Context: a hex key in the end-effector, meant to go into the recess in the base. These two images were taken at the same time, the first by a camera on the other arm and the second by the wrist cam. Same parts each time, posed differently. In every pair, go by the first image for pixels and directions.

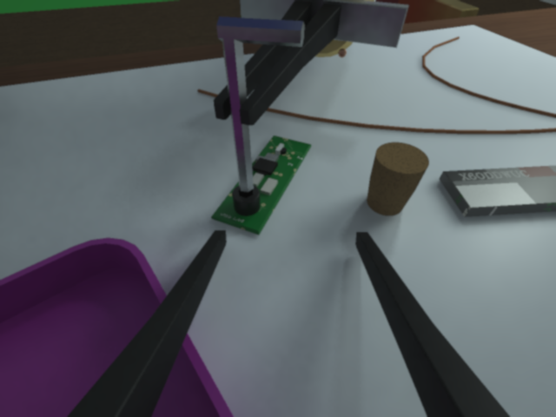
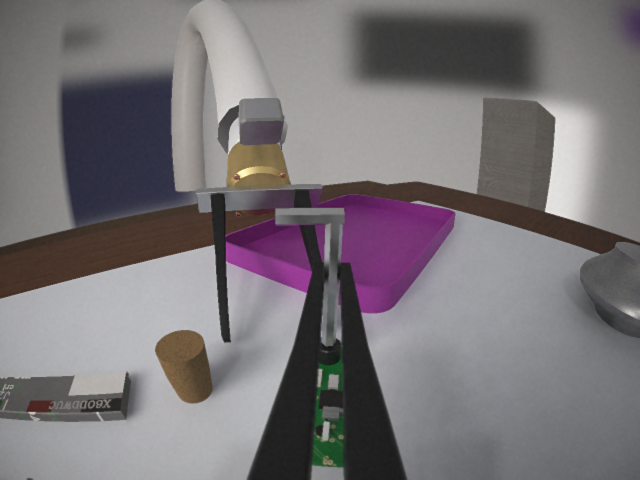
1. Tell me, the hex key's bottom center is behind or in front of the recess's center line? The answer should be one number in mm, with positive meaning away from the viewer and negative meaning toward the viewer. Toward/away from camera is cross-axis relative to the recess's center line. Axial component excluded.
1.2
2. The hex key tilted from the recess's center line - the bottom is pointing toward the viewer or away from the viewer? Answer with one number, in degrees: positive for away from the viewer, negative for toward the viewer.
-2.9
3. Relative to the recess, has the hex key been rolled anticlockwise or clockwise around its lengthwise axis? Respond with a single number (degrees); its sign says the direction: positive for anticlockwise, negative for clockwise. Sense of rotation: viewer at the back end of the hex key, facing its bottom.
10.2
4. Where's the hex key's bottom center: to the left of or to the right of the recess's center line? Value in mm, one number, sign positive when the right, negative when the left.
0.5
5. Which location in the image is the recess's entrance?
(245, 192)
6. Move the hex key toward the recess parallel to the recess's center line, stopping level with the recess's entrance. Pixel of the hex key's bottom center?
(246, 190)

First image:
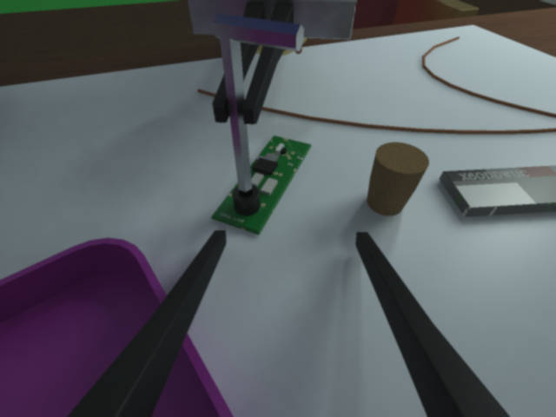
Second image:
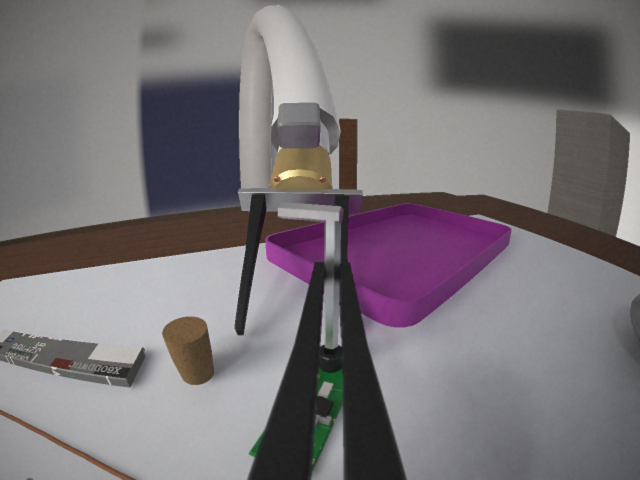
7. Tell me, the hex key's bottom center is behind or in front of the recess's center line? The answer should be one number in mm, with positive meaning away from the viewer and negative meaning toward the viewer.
0.0
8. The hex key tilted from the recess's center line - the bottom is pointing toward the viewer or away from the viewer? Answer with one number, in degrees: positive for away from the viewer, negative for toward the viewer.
-0.1
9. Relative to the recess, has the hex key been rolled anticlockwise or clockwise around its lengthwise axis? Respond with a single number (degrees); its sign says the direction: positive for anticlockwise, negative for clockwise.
0.0
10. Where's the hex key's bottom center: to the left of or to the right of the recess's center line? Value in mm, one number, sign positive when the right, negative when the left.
0.0
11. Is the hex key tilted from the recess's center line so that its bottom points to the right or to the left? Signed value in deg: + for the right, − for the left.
0.0
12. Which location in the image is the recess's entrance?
(245, 192)
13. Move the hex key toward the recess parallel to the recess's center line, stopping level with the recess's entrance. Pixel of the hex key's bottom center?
(245, 192)

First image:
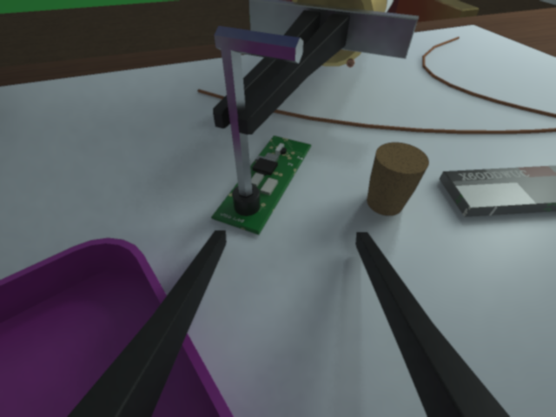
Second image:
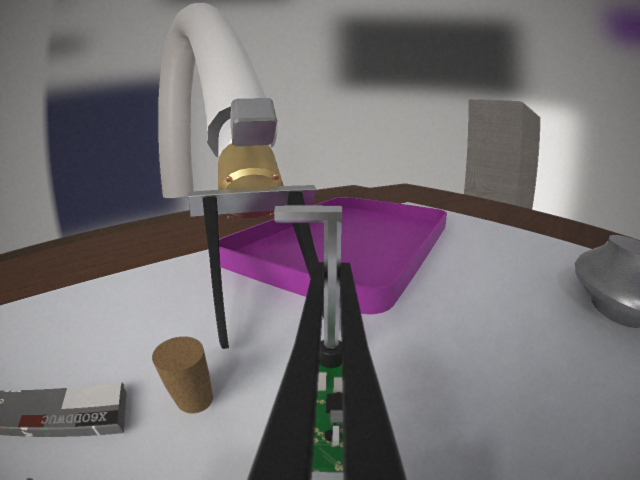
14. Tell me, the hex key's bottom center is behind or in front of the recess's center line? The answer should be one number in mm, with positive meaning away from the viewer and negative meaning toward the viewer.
0.0
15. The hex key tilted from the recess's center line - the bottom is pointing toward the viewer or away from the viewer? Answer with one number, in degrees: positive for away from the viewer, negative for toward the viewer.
0.0
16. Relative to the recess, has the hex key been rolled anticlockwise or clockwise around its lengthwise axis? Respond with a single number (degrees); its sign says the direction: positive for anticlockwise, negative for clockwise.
0.0
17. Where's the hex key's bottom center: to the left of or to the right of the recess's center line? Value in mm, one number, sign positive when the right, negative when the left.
0.0
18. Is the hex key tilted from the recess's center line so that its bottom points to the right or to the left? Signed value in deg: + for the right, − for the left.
0.0
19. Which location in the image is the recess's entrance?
(245, 192)
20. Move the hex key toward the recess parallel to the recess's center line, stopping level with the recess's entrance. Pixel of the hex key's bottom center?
(245, 192)

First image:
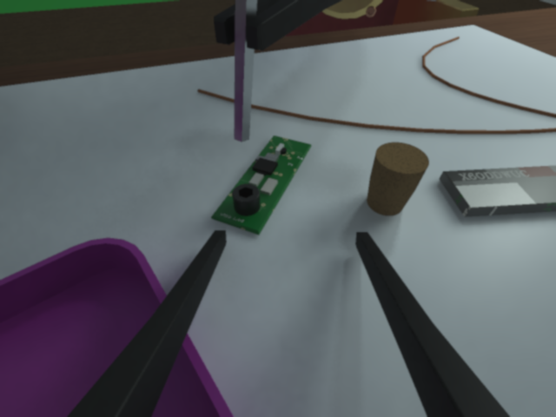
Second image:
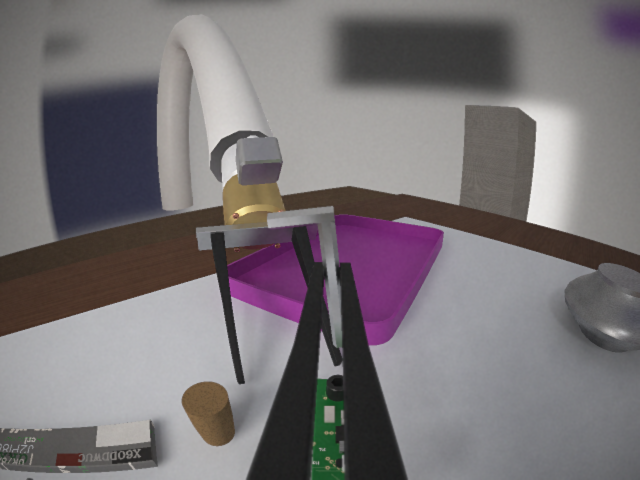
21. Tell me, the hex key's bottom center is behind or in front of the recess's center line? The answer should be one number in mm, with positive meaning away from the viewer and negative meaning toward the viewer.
1.2
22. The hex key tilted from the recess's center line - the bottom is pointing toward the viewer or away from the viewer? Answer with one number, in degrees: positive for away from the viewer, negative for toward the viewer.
2.3
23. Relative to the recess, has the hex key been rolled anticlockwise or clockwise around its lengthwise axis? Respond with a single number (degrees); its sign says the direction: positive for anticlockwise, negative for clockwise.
-0.8
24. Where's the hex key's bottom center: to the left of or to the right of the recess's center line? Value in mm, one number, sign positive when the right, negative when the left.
0.5
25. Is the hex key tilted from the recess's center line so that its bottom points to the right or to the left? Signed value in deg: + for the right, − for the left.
-6.3
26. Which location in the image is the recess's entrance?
(245, 192)
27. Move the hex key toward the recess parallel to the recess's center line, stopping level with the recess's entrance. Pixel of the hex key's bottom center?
(246, 190)

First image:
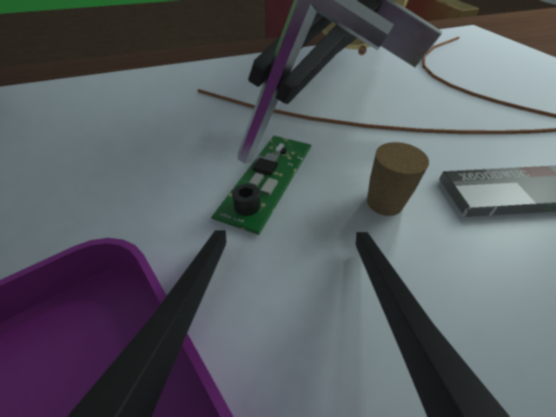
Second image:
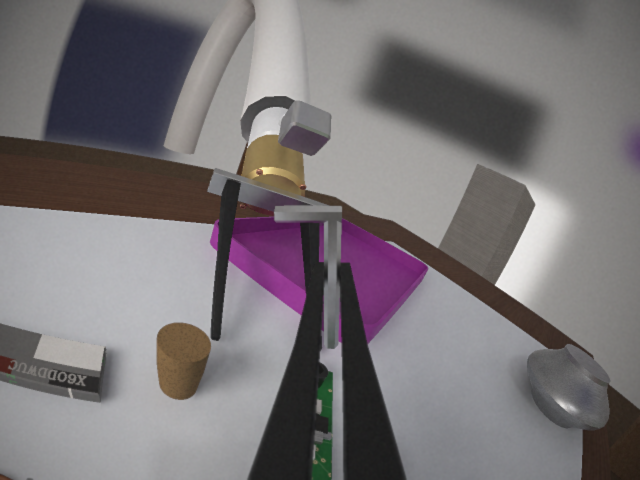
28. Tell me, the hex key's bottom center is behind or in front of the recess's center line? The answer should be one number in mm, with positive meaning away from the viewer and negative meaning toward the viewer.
1.3
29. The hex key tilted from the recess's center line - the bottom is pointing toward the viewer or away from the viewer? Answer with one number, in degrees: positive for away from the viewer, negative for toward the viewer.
10.4
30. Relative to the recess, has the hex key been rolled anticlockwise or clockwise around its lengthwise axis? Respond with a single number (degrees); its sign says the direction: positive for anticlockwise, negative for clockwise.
0.0
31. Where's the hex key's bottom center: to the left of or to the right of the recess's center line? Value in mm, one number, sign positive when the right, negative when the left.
0.8
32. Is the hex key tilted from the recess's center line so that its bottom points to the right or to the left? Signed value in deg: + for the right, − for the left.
-19.3
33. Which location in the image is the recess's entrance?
(245, 192)
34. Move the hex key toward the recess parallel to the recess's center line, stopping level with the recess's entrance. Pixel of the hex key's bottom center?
(247, 190)
